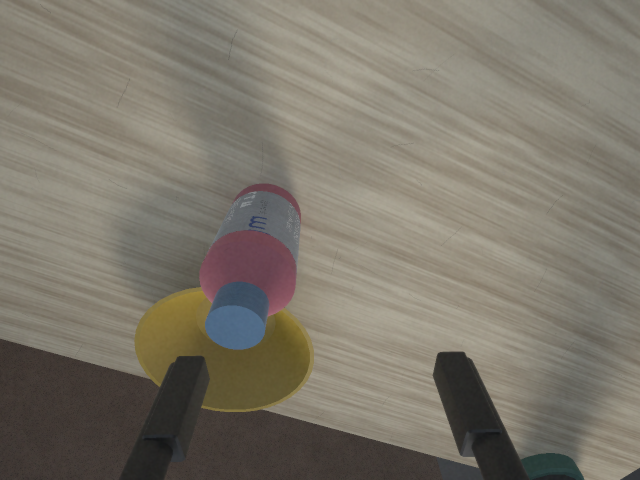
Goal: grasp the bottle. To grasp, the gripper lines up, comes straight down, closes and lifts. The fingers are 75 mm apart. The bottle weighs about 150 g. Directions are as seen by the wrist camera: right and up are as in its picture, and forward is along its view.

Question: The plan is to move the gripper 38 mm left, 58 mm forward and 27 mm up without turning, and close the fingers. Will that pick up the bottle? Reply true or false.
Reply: false

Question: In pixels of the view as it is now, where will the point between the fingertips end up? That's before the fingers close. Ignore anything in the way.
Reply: (243, 270)
